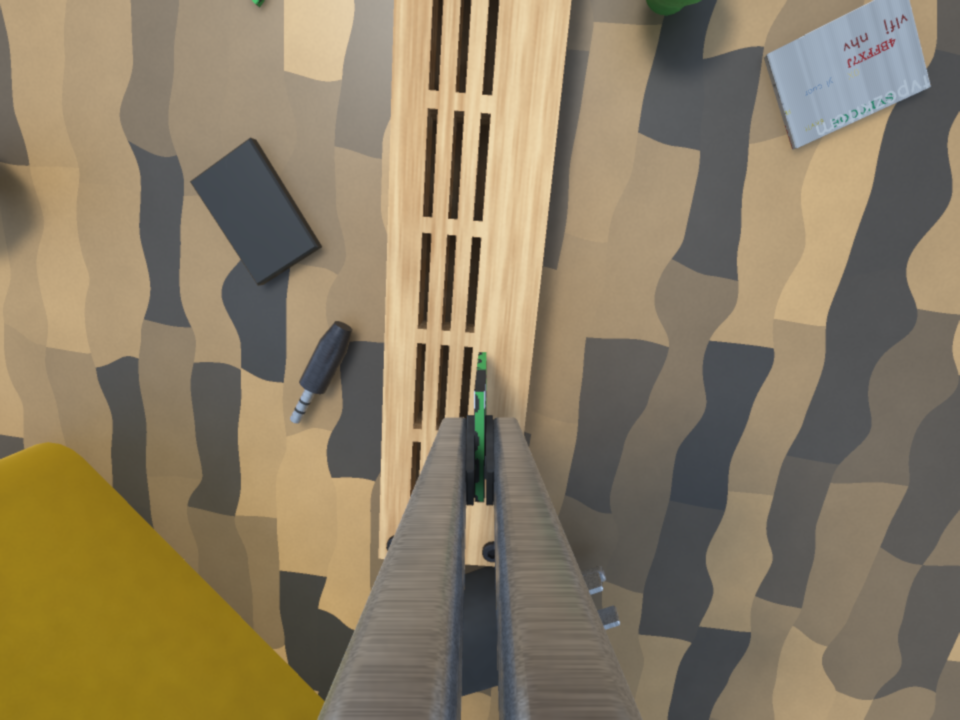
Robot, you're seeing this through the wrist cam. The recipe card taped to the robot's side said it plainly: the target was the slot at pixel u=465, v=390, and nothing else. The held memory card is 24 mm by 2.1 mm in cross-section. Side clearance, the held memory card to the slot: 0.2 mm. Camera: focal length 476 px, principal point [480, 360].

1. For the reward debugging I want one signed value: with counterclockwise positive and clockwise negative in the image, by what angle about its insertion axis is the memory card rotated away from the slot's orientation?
4°

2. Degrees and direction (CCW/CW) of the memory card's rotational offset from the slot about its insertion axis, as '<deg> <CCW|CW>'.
4 CCW

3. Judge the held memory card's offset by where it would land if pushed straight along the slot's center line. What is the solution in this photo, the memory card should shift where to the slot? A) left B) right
A

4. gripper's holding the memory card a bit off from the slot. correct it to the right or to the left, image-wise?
to the left
